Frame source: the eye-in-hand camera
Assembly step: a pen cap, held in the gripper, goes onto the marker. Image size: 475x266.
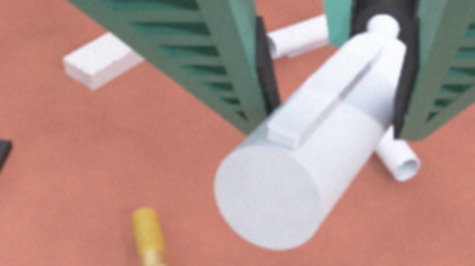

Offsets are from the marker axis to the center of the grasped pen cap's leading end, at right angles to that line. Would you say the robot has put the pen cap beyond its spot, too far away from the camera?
No
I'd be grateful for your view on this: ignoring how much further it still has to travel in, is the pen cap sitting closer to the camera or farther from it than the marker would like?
closer
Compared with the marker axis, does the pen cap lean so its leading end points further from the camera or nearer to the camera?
further
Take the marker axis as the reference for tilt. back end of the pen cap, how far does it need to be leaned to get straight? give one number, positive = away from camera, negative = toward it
+13°
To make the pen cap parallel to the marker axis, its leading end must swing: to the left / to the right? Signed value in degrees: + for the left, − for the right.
+14
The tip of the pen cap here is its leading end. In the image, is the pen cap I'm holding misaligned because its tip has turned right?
Yes
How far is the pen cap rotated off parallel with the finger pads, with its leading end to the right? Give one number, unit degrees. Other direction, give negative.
+19
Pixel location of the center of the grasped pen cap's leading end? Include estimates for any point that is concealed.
[376, 74]
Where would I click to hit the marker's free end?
[380, 50]
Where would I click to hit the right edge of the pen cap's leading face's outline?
[417, 83]
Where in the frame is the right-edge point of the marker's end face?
[389, 51]
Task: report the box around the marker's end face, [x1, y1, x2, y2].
[370, 42, 389, 58]
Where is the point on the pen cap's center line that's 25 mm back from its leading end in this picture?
[330, 126]
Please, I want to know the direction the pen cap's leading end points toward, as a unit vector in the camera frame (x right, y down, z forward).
[0.33, -0.45, 0.83]
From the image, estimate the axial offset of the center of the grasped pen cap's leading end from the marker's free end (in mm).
10.6
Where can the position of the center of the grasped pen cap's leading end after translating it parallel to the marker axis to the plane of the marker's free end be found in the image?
[380, 41]
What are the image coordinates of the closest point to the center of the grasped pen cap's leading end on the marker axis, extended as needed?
[375, 83]
